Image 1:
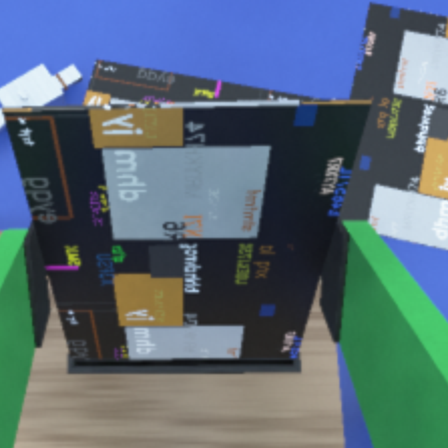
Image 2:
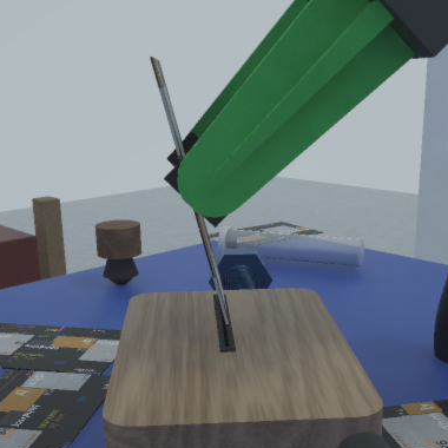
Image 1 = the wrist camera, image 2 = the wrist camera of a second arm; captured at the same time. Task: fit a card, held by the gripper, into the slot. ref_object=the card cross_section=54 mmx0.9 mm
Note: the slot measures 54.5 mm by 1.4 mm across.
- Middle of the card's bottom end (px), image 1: x=183, y=357
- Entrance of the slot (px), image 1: x=183, y=362
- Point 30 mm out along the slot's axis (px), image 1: x=183, y=335
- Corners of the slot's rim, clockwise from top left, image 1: x=78, y=360, x=289, y=359, x=289, y=364, x=78, y=365
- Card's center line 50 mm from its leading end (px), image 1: x=183, y=241
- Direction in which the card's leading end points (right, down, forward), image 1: [0.05, 0.55, 0.84]
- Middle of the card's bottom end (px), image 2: x=223, y=299
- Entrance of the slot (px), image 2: x=223, y=317
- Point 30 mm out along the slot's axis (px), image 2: x=221, y=238
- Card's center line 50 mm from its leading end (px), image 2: x=185, y=165
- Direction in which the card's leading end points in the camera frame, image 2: [0.26, 0.92, 0.30]
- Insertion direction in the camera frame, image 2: [0.02, 0.95, 0.30]
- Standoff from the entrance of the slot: 7.3 mm
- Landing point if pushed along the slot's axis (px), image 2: x=223, y=317
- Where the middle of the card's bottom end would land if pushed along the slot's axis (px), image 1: x=182, y=362
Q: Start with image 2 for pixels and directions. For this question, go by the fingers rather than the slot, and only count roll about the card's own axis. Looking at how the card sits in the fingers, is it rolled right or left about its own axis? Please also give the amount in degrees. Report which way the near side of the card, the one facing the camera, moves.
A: Left, 1°
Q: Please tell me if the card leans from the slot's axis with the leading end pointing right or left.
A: Right
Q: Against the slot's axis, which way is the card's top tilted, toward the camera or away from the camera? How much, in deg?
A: 0°
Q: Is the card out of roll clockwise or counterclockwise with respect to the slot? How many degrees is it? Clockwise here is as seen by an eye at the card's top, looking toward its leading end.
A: 0°
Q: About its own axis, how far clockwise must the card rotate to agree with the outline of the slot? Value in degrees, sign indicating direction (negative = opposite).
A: 0
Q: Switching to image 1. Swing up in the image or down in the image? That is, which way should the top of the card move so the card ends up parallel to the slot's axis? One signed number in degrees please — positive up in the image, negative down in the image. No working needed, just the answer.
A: -14
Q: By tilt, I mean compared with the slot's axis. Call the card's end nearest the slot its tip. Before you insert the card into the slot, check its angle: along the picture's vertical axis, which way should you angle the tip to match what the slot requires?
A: Up
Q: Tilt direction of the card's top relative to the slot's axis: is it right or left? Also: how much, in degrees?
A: 0°
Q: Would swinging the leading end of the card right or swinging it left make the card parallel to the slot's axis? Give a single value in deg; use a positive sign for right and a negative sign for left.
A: 0
